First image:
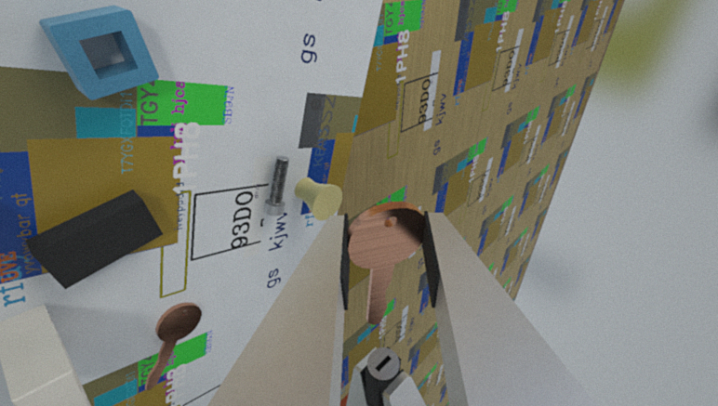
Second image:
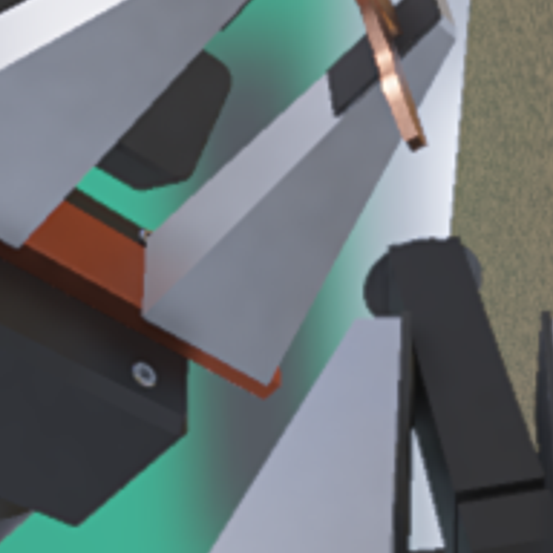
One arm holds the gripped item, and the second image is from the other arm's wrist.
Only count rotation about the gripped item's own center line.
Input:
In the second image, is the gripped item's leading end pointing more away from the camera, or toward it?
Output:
toward
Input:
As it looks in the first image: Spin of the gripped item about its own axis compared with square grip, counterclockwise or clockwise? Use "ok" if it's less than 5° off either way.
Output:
counterclockwise
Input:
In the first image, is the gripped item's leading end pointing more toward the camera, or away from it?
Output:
away
